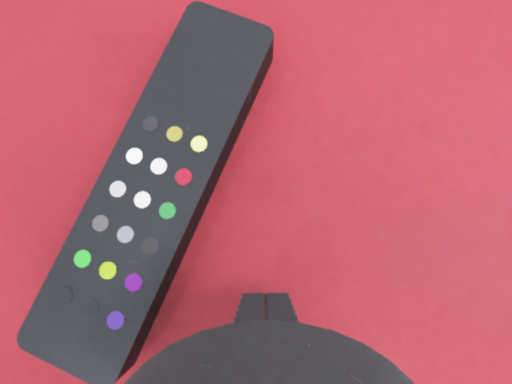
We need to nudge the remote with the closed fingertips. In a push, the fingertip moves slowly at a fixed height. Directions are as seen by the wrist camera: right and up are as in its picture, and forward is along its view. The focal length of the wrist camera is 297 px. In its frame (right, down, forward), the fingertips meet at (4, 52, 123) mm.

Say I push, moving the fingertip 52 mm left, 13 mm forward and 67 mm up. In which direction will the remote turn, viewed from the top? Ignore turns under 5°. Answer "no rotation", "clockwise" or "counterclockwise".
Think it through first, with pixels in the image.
The push goes from (265, 317) to (149, 158).
In the image, it goes mostly up.
The center of mass is at (161, 178).
The push's line passes through the center of mass.
Pushing up, through the center of mass, slides it with almost no turn.
Answer: no rotation

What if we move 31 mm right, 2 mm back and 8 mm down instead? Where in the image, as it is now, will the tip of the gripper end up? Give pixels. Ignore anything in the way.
(342, 339)

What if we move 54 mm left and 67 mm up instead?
(135, 154)
